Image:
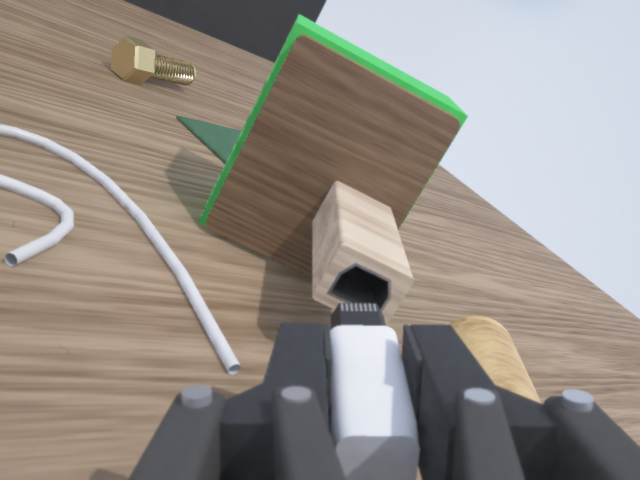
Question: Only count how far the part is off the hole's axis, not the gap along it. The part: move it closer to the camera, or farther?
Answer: Closer
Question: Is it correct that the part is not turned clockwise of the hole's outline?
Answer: Yes
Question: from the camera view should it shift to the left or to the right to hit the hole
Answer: to the right
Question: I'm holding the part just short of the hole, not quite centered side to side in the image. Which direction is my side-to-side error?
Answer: Leftward.
